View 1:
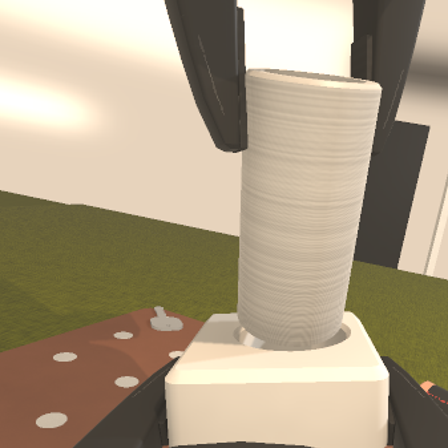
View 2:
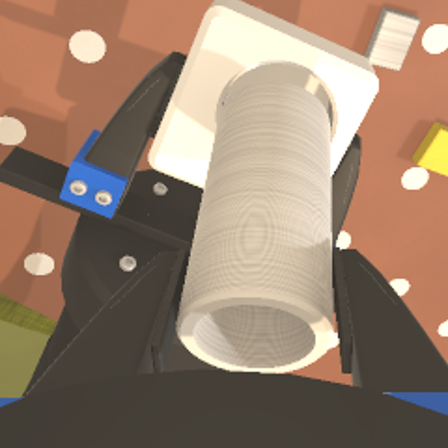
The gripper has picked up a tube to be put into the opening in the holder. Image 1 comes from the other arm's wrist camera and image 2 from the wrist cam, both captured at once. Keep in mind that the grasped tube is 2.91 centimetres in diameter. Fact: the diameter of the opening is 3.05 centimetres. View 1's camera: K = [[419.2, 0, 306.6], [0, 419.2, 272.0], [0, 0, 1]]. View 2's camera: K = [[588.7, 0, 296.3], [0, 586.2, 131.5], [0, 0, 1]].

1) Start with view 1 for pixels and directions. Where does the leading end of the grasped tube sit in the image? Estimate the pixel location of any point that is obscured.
(290, 313)
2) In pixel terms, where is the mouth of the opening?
(292, 330)
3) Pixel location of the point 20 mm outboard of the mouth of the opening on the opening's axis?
(291, 260)
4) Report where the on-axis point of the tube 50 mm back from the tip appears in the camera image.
(308, 127)
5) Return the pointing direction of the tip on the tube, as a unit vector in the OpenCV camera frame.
[-0.10, 0.88, 0.47]
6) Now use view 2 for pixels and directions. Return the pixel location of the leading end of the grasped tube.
(274, 125)
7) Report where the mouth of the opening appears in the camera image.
(276, 119)
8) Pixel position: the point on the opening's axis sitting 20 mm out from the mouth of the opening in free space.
(275, 149)
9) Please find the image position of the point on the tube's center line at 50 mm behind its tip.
(259, 290)
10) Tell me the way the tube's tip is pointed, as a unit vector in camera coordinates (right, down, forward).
[0.03, -0.66, 0.75]
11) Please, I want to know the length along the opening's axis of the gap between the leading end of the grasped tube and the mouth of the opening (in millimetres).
4.9 mm
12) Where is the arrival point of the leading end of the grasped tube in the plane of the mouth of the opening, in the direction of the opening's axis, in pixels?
(274, 119)
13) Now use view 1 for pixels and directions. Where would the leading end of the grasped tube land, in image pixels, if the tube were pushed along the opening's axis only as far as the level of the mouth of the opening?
(290, 330)
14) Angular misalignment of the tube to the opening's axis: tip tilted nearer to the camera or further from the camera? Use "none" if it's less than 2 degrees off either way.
Further
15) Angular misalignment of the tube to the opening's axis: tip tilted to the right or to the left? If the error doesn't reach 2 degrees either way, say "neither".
Left
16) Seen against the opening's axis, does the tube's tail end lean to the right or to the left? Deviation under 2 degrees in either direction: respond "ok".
Right
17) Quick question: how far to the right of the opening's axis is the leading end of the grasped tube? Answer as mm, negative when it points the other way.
-0.6
